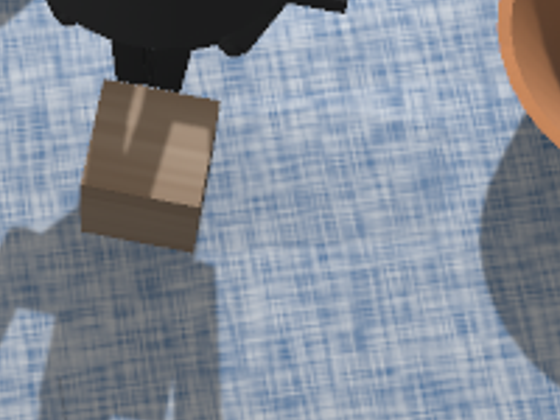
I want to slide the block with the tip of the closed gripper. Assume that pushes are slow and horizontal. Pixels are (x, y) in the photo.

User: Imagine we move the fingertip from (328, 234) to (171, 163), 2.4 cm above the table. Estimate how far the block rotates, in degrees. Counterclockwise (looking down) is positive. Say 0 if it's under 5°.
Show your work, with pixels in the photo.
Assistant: In the photo, it goes mostly left.
The center of mass is at (149, 167). Projected to the push's height, it's at (149, 157).
The push's line passes through the center of mass.
Pushing left, through the center of mass, slides it with almost no turn.
Answer: 0
